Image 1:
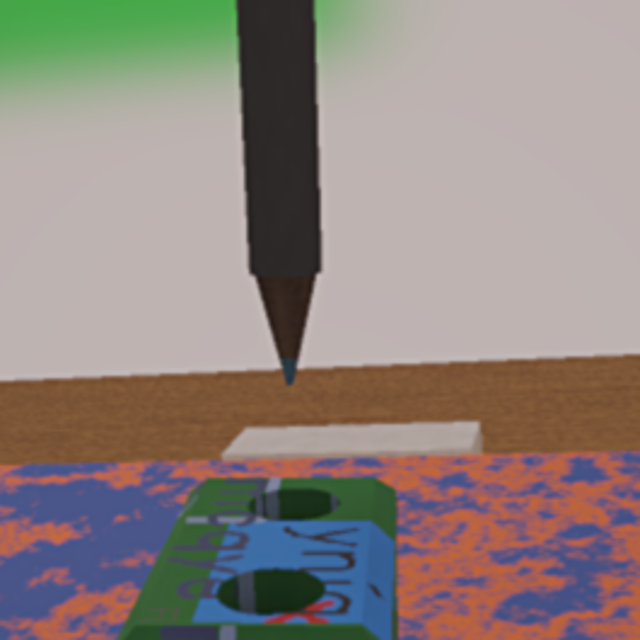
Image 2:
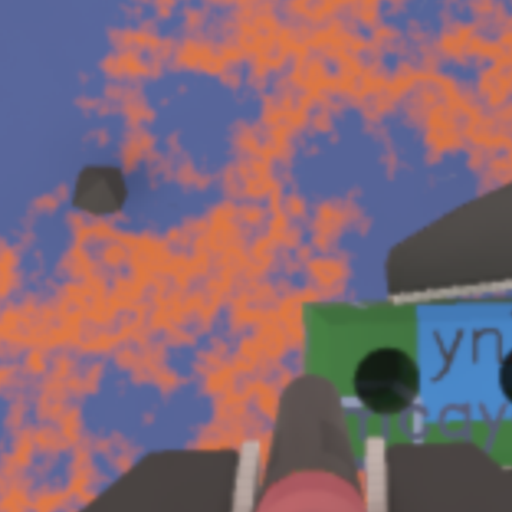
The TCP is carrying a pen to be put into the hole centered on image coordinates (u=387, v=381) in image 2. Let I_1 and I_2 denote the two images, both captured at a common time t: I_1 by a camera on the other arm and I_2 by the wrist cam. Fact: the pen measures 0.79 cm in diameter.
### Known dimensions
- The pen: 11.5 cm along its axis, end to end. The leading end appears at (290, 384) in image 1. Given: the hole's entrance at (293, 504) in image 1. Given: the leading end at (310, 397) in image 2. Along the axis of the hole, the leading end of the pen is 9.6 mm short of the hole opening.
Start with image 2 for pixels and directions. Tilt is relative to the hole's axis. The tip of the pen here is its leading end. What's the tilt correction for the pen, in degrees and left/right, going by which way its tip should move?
3° left

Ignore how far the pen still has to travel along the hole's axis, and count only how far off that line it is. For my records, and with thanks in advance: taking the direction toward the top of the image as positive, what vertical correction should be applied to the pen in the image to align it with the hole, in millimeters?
+1.4 mm

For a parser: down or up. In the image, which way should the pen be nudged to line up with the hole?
up
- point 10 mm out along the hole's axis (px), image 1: (289, 410)
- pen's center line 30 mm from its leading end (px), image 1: (279, 95)
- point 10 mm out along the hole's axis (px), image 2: (394, 386)
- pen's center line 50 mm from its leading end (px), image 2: (310, 439)
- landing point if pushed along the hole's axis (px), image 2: (306, 391)
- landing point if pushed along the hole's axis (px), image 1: (293, 467)
